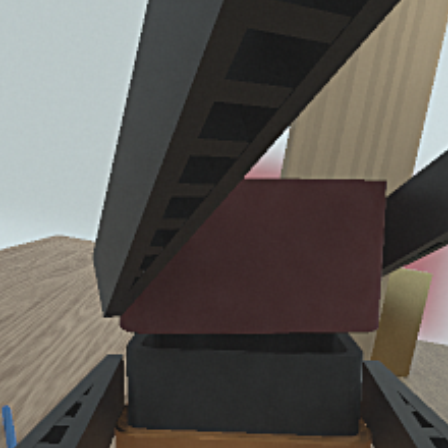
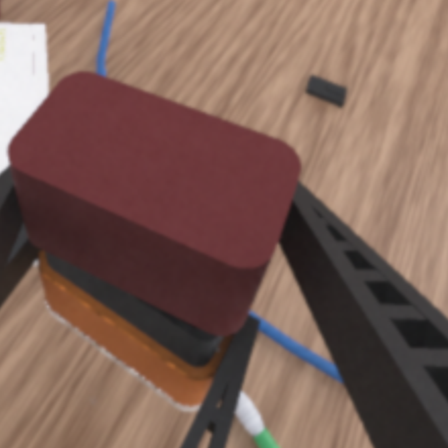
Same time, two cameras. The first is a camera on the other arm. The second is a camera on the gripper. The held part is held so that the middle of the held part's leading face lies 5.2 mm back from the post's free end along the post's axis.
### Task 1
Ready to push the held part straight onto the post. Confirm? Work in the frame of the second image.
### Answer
No. Roll the held part 8° clockwise, as seen from its rear end. Then guide it straight on.
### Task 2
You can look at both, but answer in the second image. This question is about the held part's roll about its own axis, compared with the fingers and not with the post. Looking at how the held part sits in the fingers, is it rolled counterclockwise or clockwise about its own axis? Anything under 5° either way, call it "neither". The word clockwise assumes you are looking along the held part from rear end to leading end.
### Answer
clockwise
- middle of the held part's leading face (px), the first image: [244, 316]
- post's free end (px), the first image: [243, 336]
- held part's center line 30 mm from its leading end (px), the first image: [246, 198]
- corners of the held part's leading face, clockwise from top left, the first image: [128, 303], [340, 303], [388, 333], [116, 334]
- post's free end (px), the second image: [145, 242]
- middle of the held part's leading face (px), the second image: [147, 232]
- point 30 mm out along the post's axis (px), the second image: [149, 179]
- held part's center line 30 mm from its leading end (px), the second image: [151, 166]
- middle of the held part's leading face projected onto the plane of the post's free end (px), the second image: [146, 242]
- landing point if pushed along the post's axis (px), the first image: [243, 336]
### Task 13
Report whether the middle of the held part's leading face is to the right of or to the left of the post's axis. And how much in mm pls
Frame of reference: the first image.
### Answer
right, 0.2 mm
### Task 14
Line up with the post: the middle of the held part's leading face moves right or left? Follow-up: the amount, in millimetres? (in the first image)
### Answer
left, 0.2 mm
